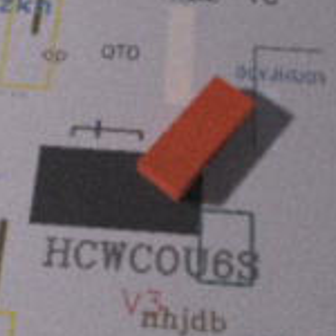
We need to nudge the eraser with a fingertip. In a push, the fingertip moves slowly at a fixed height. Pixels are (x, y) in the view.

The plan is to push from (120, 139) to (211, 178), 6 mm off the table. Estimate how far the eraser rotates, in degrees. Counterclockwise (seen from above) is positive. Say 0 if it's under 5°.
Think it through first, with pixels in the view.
In the view, it goes mostly right.
The center of mass is at (197, 136).
The push's line passes below the center of mass.
Pushing right, below the center of mass, turns it counterclockwise.
Answer: 62
